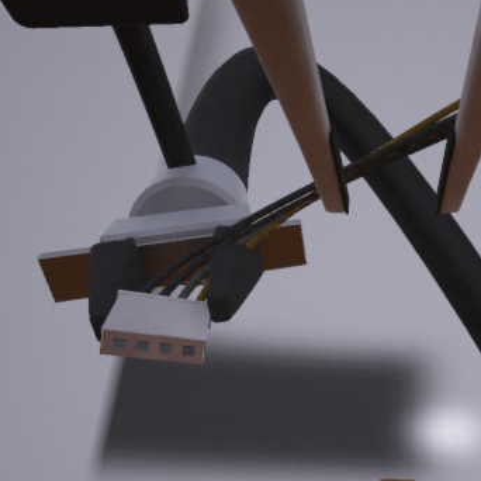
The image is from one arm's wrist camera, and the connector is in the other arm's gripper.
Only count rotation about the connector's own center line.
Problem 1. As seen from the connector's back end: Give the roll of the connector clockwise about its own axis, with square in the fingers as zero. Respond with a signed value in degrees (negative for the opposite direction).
-20
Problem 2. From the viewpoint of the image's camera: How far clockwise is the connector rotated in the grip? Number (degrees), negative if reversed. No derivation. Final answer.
+20
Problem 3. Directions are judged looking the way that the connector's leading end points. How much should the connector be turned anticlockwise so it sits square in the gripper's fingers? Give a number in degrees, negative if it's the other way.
-20
